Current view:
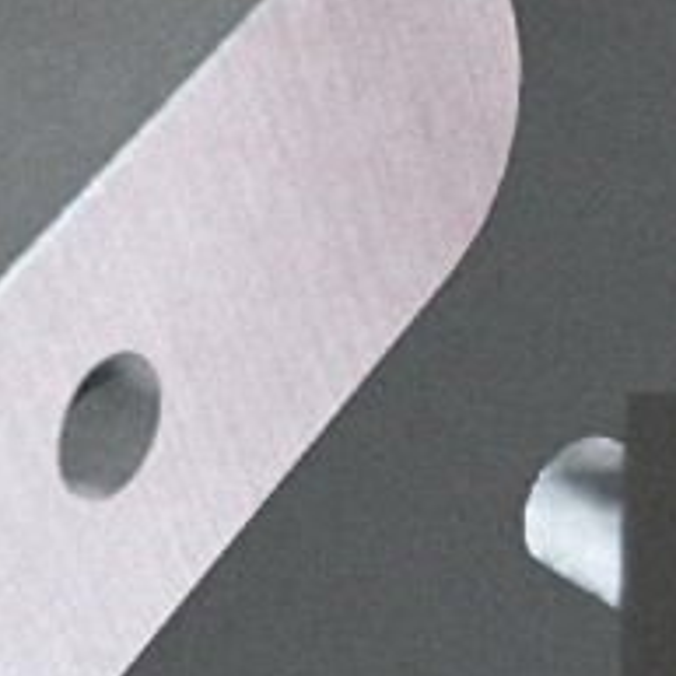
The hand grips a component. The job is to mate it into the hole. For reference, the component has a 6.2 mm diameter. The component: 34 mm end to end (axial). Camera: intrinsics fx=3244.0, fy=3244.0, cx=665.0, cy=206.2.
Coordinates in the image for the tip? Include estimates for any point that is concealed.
[573, 499]
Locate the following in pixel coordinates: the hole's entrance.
[110, 426]
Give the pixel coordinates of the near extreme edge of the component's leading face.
[531, 481]
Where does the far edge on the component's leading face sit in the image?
[613, 516]
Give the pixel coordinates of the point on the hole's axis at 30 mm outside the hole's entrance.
[659, 619]
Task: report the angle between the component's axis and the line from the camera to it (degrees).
50 degrees
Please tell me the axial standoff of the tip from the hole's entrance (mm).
22.8 mm
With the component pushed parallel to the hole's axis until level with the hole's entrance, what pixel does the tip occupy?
[169, 363]
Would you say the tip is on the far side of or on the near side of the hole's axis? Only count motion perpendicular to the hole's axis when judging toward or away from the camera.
Far side
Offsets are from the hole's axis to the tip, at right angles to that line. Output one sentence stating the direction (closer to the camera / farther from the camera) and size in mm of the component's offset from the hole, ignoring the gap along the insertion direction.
The component is 2.7 mm farther from the camera.
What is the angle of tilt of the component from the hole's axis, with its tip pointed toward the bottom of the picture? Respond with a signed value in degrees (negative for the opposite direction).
-9
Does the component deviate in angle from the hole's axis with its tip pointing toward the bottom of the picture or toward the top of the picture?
Up
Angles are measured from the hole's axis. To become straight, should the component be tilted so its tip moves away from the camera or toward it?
It should be tilted so its tip moves toward the camera.
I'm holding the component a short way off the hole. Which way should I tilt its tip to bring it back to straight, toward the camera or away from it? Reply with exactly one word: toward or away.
toward
